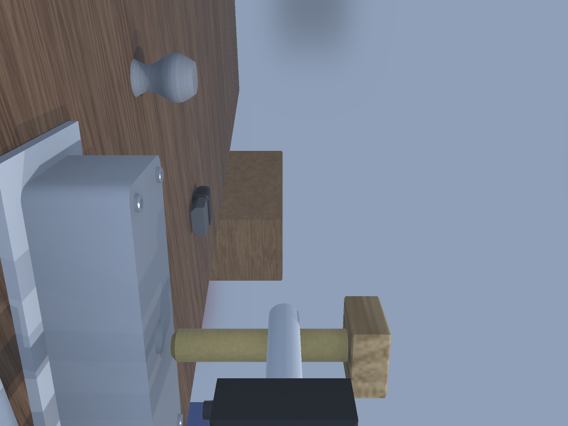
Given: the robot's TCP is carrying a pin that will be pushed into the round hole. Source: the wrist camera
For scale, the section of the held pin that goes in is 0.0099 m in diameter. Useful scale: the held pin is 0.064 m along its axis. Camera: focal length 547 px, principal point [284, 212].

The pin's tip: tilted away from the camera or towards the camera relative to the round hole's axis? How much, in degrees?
0 degrees

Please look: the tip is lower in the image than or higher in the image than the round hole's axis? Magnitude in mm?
Lower, 2 mm

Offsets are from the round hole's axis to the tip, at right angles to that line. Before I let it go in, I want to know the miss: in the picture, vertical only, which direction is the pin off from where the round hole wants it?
Down

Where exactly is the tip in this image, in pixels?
[172, 345]

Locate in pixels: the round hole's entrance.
[158, 336]

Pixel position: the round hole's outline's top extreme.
[159, 319]

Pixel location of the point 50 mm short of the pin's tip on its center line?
[336, 345]

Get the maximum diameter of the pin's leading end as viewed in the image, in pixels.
23 px

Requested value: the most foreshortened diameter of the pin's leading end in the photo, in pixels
4 px

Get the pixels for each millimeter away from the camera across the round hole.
0.7

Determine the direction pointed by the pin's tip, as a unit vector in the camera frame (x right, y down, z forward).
[-1.00, 0.00, 0.00]

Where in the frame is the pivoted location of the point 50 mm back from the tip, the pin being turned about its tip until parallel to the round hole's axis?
[336, 345]

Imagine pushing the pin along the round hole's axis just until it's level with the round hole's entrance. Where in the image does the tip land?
[161, 345]
